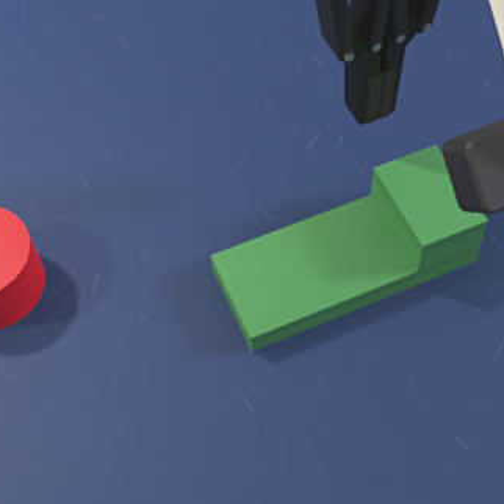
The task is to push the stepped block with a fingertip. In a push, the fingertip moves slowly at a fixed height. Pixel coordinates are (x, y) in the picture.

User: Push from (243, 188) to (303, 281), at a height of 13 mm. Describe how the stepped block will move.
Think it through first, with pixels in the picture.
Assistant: In the picture, it goes mostly down.
The center of mass is at (370, 242).
The push's line passes left of the center of mass.
Pushing down, left of the center of mass, turns it counterclockwise.
Answer: It slides, and turns counterclockwise by about 30° (seen from above).
